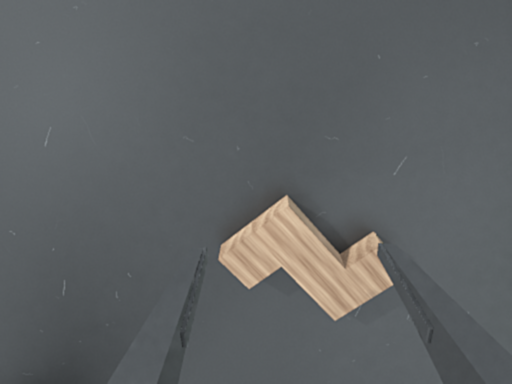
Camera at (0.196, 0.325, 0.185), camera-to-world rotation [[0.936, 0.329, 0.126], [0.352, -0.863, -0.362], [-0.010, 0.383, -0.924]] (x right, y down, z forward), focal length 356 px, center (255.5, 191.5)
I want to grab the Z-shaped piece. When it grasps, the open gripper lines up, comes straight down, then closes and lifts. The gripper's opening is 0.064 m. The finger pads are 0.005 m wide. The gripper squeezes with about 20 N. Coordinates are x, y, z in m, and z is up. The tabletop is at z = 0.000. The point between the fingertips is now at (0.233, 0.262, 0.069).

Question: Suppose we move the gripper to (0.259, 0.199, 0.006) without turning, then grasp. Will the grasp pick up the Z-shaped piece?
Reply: No.

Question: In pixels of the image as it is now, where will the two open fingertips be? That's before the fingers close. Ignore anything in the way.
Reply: (231, 291) and (335, 289)
